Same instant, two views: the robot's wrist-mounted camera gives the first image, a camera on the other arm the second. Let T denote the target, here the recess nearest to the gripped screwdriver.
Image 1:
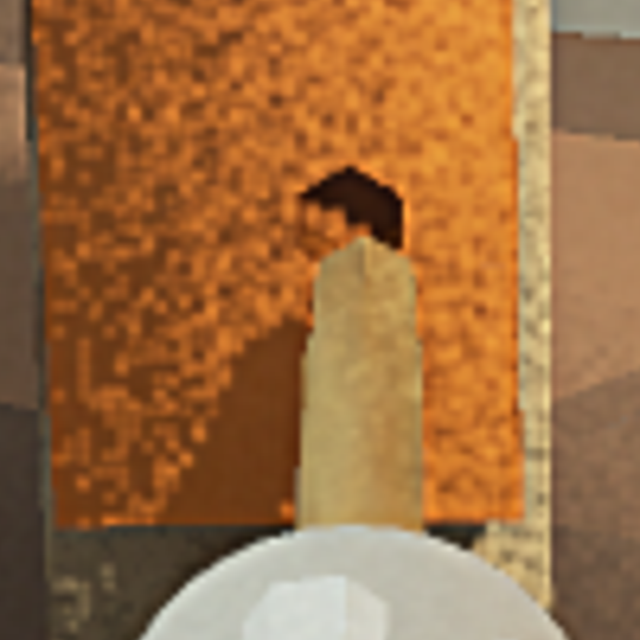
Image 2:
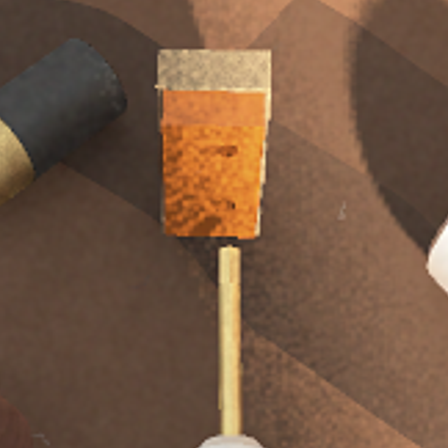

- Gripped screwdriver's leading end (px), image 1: [365, 286]
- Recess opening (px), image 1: [350, 222]
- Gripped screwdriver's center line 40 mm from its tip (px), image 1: [358, 621]
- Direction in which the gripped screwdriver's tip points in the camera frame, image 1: [-0.07, -0.38, 0.92]
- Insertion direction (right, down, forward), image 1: [-0.05, -0.30, 0.95]
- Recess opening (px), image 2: [225, 205]
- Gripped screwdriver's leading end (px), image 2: [229, 249]
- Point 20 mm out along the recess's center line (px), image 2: [224, 275]
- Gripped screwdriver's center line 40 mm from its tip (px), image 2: [230, 405]
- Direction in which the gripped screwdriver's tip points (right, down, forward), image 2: [0.00, -0.89, 0.45]
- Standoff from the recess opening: 12.8 mm
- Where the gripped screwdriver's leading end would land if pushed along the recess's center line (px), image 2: [229, 205]
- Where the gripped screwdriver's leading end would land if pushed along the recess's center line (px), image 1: [373, 224]
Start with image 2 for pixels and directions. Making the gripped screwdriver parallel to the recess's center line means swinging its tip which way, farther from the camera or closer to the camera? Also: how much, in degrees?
Farther, 5 deg
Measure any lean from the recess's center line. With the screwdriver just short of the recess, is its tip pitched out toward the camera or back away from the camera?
Out toward the camera
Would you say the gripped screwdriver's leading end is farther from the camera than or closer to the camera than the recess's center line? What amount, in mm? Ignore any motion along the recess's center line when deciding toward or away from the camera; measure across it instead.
Farther, 0.1 mm
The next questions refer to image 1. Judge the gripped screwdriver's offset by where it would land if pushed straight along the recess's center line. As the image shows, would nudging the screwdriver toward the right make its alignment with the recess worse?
Yes
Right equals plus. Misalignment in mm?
1.2 mm
